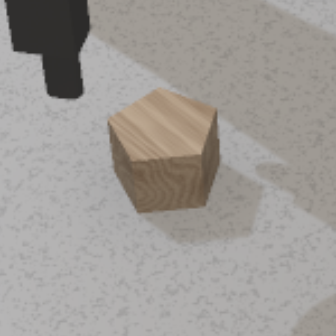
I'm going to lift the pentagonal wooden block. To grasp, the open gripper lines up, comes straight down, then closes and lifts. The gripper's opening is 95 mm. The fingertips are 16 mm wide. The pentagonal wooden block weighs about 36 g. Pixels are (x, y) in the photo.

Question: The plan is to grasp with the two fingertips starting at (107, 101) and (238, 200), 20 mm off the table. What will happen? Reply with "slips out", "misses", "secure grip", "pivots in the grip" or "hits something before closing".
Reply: secure grip
